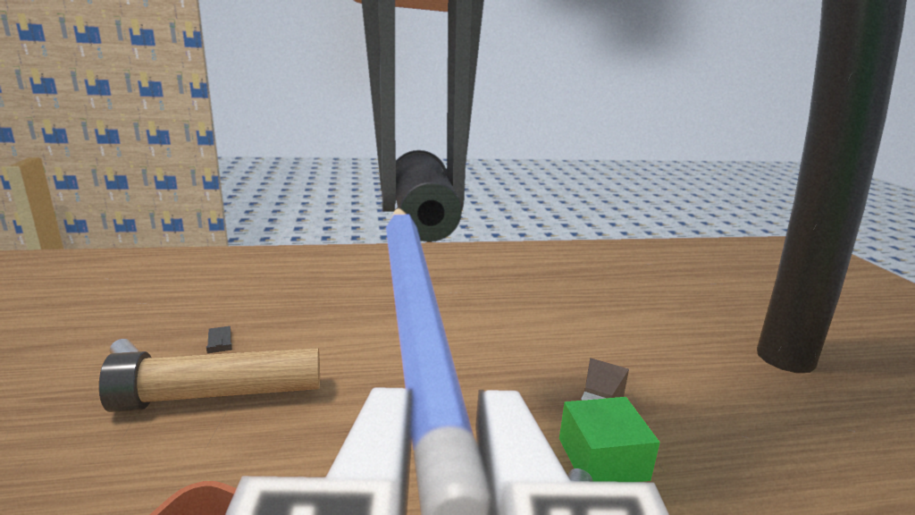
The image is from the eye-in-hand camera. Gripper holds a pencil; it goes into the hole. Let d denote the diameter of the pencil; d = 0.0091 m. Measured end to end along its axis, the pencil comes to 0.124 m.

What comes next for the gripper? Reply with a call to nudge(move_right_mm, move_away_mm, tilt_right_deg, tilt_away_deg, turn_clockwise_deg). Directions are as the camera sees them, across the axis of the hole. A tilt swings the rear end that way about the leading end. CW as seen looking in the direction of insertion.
nudge(10.4, 7.8, 0, 0, 0)
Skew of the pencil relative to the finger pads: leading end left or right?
Left
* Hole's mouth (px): [430, 213]
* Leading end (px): [397, 208]
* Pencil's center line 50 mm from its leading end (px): [410, 271]
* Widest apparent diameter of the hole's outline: 28 px
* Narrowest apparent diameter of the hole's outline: 26 px
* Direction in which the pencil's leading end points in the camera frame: [-0.16, -0.39, 0.91]
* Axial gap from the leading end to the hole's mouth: 8.9 mm
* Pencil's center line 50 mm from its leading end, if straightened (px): [410, 271]
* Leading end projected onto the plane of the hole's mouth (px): [396, 200]
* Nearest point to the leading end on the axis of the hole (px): [434, 221]
